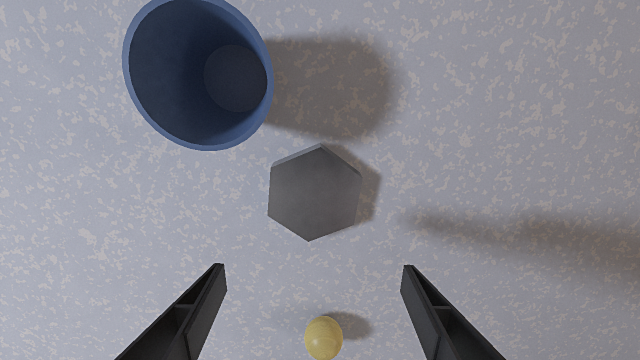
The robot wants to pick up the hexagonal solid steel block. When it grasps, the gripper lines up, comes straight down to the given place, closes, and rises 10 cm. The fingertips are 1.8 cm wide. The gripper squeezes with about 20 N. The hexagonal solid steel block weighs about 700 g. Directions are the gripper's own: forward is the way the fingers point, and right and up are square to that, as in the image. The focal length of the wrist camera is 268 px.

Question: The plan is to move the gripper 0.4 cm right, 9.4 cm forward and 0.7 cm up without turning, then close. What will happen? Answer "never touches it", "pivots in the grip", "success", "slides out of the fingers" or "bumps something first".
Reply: never touches it

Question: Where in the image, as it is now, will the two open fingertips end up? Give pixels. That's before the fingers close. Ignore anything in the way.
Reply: (265, 194) and (374, 196)

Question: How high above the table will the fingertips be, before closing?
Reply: 2.0 cm
